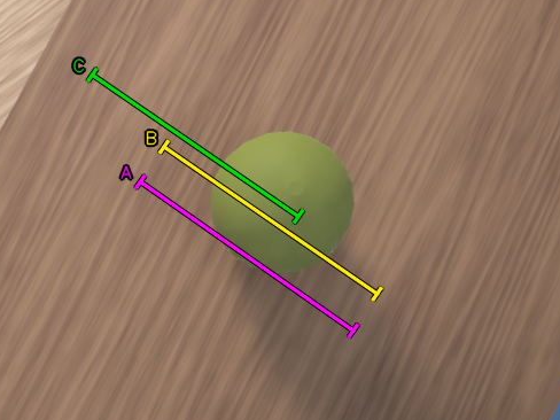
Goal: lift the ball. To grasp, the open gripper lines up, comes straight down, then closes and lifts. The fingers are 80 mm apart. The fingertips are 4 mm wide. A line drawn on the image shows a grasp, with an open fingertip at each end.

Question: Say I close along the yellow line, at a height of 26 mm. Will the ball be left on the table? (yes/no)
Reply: no
